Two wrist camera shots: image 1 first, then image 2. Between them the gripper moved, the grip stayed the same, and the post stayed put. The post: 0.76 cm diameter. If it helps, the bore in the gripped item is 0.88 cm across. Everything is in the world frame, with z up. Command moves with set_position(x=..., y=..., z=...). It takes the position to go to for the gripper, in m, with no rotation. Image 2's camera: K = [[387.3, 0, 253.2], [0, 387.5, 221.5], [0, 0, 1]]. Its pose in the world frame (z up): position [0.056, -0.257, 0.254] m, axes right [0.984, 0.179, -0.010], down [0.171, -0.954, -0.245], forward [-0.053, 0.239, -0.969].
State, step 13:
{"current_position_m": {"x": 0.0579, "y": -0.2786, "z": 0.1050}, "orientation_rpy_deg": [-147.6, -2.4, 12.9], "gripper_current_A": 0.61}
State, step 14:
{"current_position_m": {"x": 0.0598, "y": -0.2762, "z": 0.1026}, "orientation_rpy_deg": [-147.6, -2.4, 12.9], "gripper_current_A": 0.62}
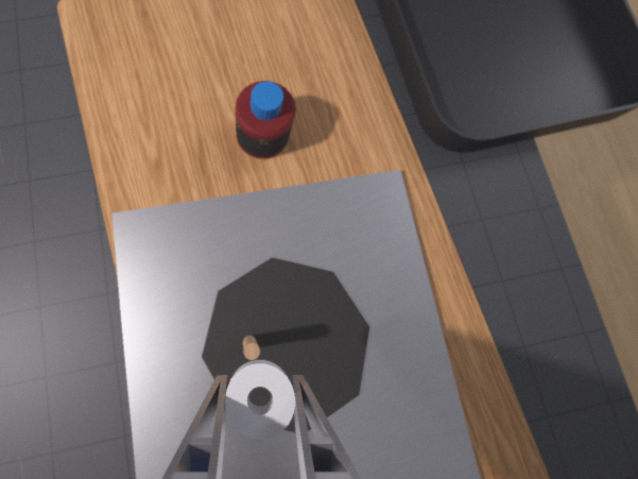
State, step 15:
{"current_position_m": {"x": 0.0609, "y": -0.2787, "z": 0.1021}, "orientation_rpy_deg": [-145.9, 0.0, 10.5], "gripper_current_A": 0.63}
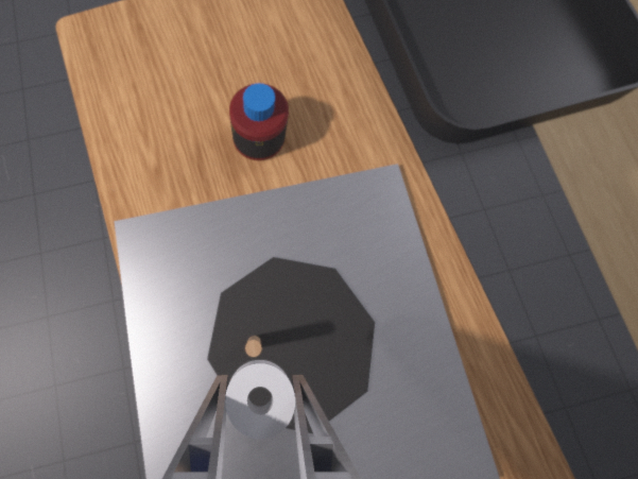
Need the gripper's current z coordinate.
0.1021
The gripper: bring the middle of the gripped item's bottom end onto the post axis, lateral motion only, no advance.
set_position(x=0.0558, y=-0.2663, z=0.1021)
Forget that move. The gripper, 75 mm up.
set_position(x=0.0609, y=-0.2787, z=0.1771)
